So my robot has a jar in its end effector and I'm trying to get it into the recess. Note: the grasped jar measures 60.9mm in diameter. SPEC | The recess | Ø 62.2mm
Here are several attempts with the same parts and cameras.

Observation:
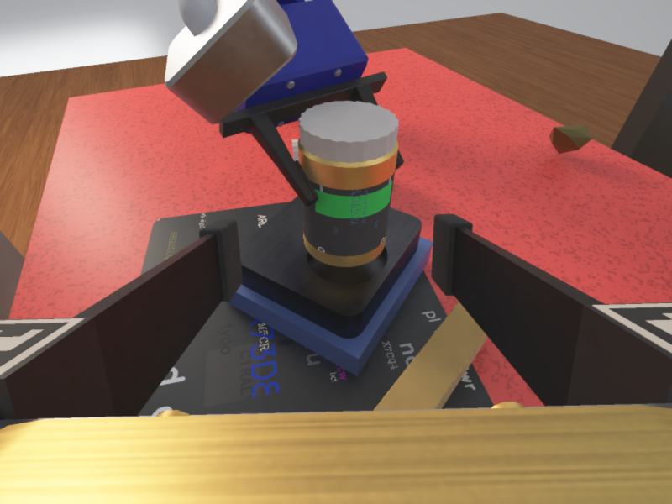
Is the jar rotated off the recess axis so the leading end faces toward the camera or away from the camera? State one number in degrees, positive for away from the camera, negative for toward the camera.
-1

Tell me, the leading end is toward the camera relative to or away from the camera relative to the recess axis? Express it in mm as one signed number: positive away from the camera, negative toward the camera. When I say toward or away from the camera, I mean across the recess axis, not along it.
3

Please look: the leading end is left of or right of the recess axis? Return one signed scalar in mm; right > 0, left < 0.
-2
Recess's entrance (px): (347, 253)

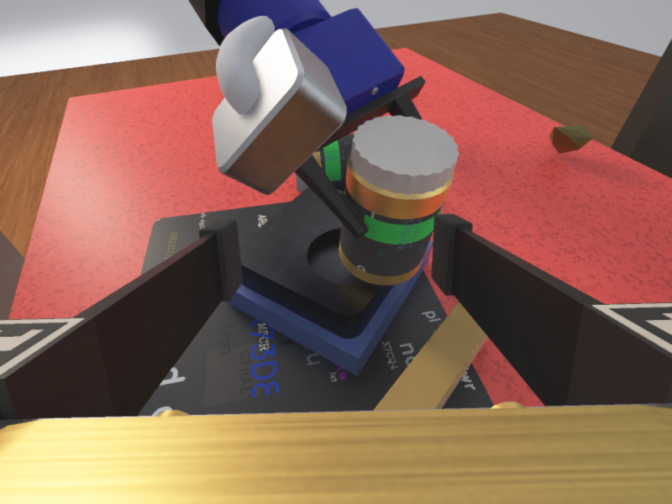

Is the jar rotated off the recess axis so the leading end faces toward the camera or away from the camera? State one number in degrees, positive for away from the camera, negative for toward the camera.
5

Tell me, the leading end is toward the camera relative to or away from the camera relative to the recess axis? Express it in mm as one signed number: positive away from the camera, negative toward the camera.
-5

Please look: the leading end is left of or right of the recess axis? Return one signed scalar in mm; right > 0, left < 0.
25
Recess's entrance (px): (347, 253)

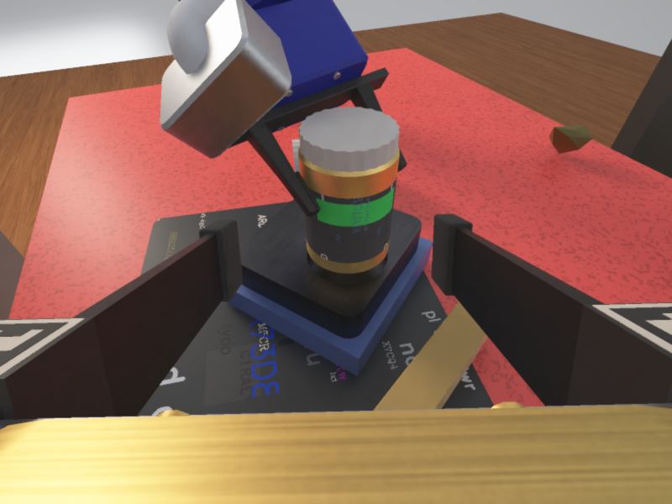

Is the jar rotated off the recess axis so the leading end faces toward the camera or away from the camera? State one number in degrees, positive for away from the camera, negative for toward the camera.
0

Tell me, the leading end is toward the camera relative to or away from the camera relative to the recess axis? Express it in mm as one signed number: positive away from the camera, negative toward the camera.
0

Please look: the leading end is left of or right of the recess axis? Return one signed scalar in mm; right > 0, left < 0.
0
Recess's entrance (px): (347, 253)

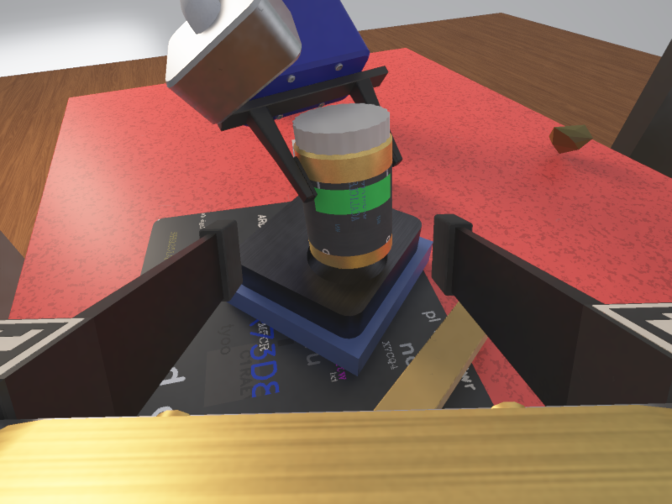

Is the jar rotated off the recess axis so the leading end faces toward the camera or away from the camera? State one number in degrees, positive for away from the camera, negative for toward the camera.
-7

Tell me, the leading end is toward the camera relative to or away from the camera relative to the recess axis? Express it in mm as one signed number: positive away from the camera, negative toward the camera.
-2

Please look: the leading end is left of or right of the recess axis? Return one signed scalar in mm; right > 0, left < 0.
3
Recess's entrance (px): (347, 253)

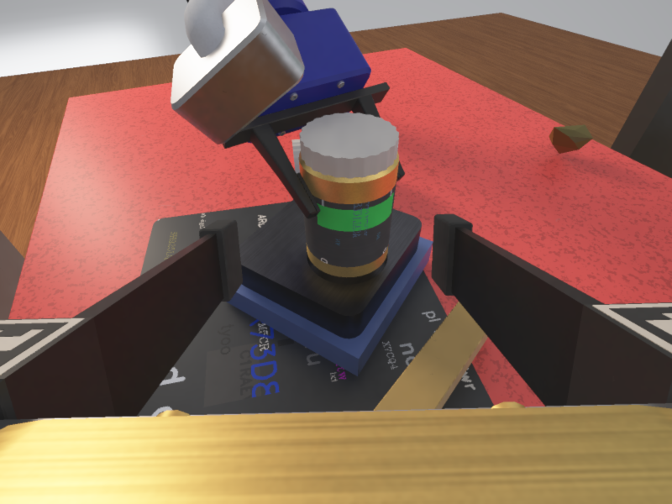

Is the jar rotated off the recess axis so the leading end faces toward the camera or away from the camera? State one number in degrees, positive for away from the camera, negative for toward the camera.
0

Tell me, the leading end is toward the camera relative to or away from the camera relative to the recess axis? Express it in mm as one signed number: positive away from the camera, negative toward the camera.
0

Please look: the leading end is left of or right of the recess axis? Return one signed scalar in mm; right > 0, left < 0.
0
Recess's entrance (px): (347, 253)

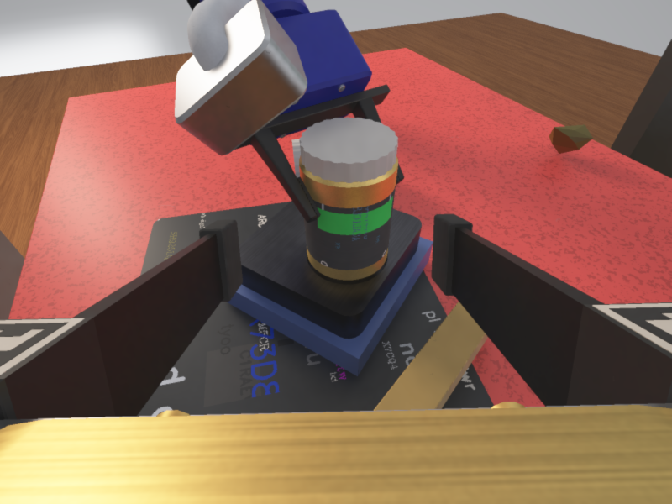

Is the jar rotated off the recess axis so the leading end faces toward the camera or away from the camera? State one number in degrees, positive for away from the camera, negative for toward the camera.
0

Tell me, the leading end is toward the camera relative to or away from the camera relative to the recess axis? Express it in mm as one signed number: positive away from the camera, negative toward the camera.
0

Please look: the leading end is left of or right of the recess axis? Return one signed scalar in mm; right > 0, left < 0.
0
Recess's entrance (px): (347, 253)

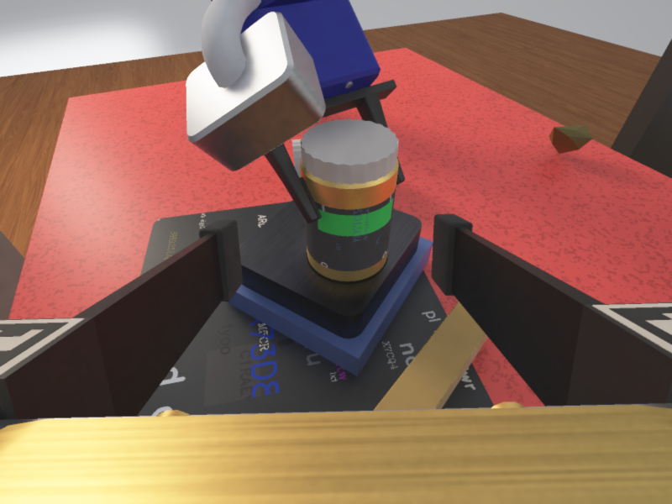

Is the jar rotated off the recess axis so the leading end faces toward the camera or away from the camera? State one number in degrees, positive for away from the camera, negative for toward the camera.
0

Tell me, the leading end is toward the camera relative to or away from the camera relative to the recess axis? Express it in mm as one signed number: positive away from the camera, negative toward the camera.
0

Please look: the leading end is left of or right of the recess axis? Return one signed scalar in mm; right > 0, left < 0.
0
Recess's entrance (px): (347, 253)

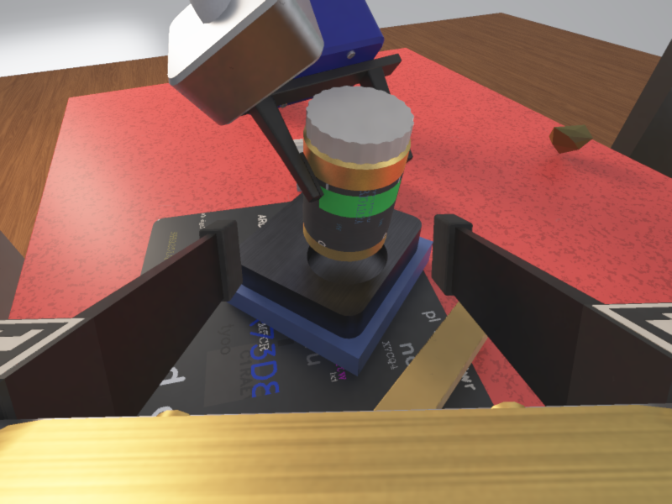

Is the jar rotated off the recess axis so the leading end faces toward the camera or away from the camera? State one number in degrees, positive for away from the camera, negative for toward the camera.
7

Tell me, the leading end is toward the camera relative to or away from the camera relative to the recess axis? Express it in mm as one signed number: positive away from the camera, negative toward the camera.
2

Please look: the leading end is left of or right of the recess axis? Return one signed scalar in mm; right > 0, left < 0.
-2
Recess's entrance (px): (347, 253)
